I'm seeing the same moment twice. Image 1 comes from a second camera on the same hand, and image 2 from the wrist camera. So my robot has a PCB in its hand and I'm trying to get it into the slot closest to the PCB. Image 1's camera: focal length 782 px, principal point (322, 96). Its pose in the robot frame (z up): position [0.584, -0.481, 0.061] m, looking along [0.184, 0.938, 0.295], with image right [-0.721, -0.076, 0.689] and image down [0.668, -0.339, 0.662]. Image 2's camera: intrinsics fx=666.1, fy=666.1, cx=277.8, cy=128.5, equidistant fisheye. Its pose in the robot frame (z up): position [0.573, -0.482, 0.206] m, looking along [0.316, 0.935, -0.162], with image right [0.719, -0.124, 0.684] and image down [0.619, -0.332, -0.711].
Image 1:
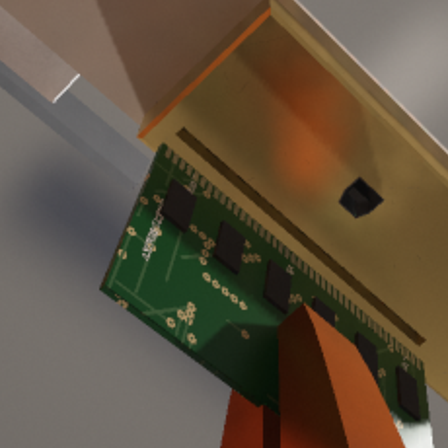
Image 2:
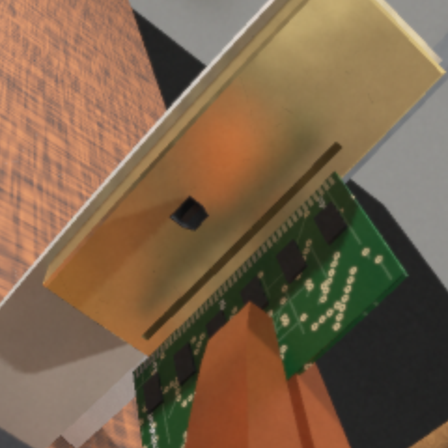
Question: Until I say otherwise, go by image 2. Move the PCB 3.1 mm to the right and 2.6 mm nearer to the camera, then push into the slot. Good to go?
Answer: Not yet. Swing the PCB's back end 7° to the left and 6° nearer to the camera, pivoting on its leading end. Then make that move, and slide it straight in.

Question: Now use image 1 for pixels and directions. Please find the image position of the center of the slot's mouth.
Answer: (309, 244)

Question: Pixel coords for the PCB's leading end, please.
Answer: (300, 261)

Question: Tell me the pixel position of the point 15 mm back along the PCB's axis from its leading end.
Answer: (297, 306)

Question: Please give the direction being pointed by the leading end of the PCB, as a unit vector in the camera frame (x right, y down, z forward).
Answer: [0.03, -0.45, 0.89]

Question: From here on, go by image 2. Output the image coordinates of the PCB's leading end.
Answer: (228, 281)

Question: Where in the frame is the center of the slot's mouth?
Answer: (235, 248)

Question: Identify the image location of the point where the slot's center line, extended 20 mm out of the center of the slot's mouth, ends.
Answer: (240, 285)

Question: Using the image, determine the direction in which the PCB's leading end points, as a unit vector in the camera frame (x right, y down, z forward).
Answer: [-0.25, -0.41, 0.88]

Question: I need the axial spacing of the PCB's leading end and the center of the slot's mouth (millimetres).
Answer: 12.9 mm

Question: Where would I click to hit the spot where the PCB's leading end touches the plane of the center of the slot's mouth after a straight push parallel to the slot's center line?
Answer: (225, 257)

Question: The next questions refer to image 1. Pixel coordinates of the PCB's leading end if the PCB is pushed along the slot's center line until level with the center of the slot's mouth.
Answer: (298, 233)

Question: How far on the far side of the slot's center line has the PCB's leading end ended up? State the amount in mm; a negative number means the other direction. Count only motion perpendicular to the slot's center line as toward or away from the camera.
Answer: -3.3
